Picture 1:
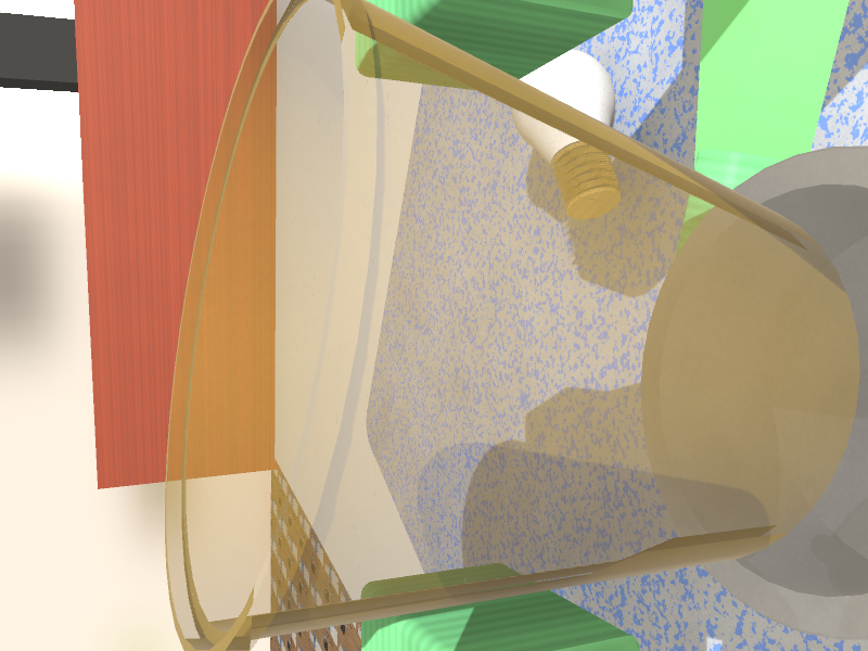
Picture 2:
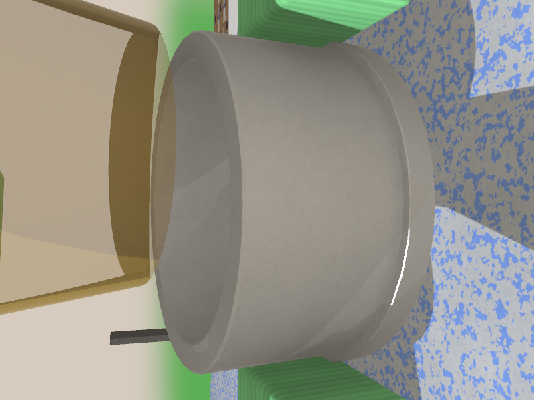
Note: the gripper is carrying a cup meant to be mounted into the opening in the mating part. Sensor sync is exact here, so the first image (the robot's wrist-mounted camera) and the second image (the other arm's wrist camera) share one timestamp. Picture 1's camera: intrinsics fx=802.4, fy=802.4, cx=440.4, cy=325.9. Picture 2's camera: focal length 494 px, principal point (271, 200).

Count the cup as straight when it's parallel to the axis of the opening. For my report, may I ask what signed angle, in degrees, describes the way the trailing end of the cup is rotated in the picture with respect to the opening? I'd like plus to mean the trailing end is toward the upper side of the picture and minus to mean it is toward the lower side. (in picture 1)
+4°

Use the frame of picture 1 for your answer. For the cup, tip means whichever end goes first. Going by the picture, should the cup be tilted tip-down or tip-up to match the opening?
tip-up

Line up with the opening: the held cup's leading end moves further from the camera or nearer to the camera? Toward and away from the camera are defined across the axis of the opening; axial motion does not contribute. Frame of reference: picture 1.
nearer

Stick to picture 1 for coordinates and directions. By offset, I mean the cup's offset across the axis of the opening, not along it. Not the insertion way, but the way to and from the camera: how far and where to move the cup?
8.6 mm closer to the camera
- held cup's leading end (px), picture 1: (700, 378)
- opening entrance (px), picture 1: (795, 385)
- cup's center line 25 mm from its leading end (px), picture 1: (542, 353)
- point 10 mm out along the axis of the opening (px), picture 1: (737, 381)
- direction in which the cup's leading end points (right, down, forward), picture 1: [0.89, 0.15, 0.43]
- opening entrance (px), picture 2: (182, 202)
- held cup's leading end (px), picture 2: (137, 156)
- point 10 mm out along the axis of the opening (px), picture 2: (126, 202)
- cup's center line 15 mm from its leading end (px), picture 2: (46, 151)
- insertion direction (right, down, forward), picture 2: [0.91, 0.00, 0.42]
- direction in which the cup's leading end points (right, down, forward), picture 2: [0.88, 0.01, 0.47]
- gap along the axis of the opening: 7.8 mm
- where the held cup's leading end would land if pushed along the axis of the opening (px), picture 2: (179, 158)
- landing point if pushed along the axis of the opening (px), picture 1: (743, 381)
